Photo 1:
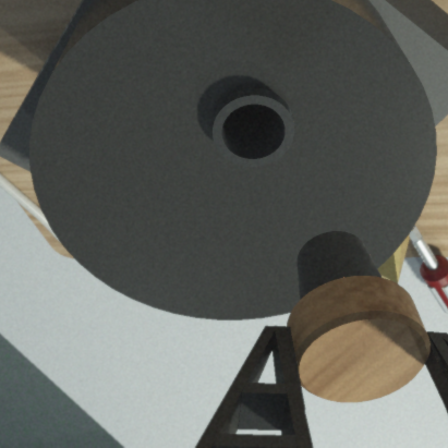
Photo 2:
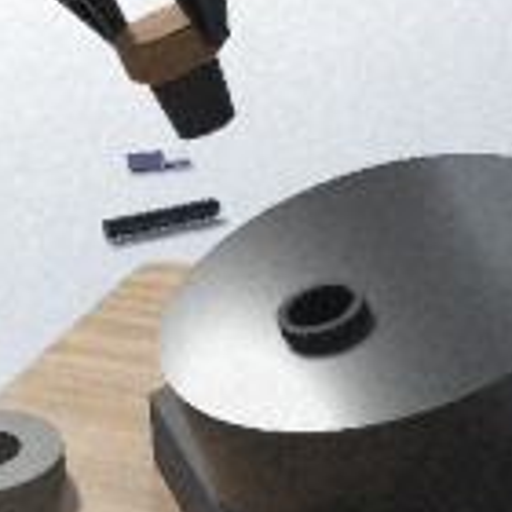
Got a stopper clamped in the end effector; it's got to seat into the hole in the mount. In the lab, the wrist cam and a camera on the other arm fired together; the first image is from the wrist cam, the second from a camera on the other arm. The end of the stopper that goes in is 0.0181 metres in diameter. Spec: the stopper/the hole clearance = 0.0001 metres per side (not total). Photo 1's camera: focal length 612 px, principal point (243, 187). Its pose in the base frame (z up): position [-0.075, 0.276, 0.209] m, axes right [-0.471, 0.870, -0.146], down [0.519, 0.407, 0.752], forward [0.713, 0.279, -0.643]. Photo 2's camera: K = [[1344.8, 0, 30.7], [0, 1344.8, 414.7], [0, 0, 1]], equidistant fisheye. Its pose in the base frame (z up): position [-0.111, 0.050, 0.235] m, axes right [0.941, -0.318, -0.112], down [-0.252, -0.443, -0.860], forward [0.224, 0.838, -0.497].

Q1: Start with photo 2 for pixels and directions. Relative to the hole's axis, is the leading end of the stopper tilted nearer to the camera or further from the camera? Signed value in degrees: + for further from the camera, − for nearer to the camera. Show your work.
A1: If it were straight, the stopper would be seen about 68° from end-on
It's seen about 70° from end-on
Its rear end leans 70 - 68 = 2° further from the camera, so its leading end points nearer to the camera
Final answer: -2
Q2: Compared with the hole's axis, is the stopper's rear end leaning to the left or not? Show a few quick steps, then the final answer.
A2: Leading end at (206, 123)
20 mm back along its center line: (174, 52)
If it were straight, that would be at (177, 52)
The difference has a component of 2.9 px to the left
At about 4.18 px/mm, that's 2.9 / 4.18 = 0.7 mm
Its rear end leans asin(0.7 / 20) = 2° that way, so its leading end points to the right
Final answer: Yes
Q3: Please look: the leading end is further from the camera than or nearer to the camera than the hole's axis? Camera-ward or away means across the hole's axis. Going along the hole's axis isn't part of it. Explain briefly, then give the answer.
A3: Photo 2: leading end at (206, 123), hole at (319, 305)
Photo 1: leading end at (331, 258), hole at (253, 132)
Let g be the gap along the axis, d the offset away from photo 2's camera, and s the offset to the right in photo 2
s ≈ -10.4 mm
In photo 2 it looks 51.0 mm out along the axis: 0.85 g + 0.52 d + 0.01 s = 51.0
In photo 1 it looks 14.5 mm across the axis (right is positive): 0.6 d - 0.8 s = 14.5
Solving: g = 53.8 mm, d = 10.3 mm
Final answer: Further
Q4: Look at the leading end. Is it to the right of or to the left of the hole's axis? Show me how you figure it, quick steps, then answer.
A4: Leading end at (206, 123), hole at (319, 305)
Gap along the axis ≈ 53.5 mm
Pushed straight in, it lands at (275, 300)
Its miss has a component of 39.8 px to the left
Scale that way ≈ 3.84 px/mm
Offset = 39.8 / 3.84 = 10.4 mm
Final answer: Left
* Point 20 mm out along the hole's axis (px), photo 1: (257, 171)
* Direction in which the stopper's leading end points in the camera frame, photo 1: [-0.08, -0.58, 0.81]
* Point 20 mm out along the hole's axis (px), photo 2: (296, 240)
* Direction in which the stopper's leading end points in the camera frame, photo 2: [0.43, 0.77, 0.47]
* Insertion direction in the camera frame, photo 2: [0.40, 0.76, 0.51]
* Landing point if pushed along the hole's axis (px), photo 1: (303, 134)
